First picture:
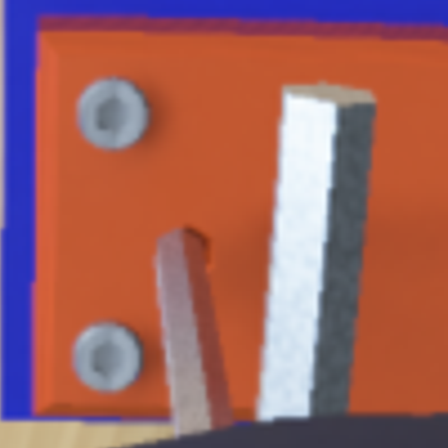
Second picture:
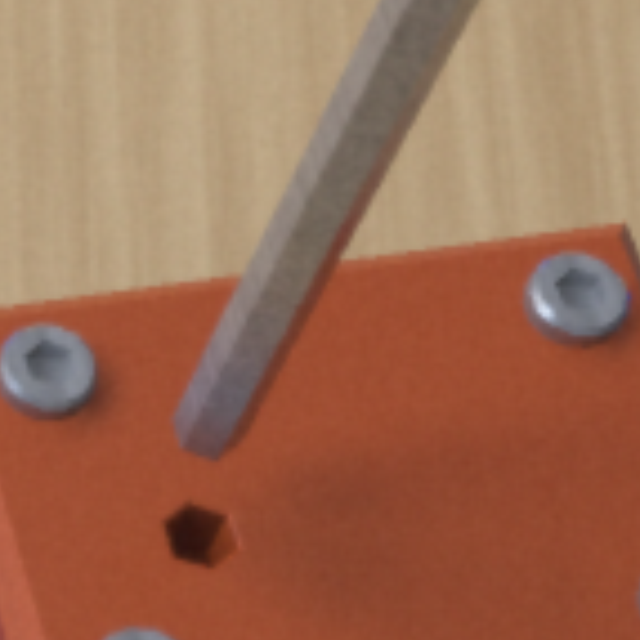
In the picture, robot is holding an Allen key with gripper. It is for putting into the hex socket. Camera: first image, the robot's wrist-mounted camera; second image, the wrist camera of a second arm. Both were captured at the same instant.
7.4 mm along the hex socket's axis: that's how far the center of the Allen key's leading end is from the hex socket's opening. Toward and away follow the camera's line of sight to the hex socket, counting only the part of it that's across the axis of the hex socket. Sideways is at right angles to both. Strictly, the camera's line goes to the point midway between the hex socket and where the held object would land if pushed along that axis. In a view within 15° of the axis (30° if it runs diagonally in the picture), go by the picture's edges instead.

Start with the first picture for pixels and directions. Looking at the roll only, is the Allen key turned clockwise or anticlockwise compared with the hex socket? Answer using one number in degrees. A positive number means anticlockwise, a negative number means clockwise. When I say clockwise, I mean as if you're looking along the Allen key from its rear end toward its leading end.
-2
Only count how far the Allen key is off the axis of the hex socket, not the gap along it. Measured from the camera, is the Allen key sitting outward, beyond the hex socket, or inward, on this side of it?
Inward
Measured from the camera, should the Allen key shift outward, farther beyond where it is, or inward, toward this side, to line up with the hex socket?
Outward
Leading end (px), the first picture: [178, 251]
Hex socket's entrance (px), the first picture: [188, 252]
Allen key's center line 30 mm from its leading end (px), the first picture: [198, 390]
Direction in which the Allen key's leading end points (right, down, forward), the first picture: [0.12, -0.39, 0.91]
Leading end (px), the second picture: [205, 432]
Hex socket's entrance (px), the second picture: [202, 535]
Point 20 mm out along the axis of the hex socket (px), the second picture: [309, 337]
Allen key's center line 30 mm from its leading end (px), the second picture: [381, 91]
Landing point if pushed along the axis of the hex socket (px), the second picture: [170, 501]
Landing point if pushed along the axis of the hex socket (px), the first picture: [174, 223]
